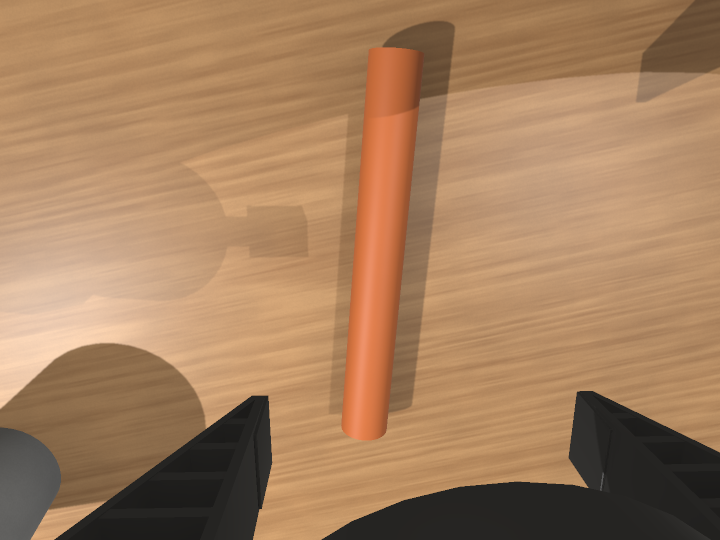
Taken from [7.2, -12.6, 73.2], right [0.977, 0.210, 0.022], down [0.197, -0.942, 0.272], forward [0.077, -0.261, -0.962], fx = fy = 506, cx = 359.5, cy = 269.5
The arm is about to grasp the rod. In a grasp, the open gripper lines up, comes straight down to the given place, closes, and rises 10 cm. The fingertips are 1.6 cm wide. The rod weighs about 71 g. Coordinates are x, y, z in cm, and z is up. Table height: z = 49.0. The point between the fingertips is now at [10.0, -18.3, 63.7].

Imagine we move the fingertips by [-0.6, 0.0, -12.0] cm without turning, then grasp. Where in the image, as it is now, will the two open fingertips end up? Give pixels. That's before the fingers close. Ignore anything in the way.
[297, 270] and [444, 269]

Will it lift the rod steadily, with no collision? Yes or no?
No

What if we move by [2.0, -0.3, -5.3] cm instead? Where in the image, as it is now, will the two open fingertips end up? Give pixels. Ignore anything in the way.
[355, 351] and [557, 349]

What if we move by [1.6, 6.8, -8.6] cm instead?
[385, 123] and [572, 122]
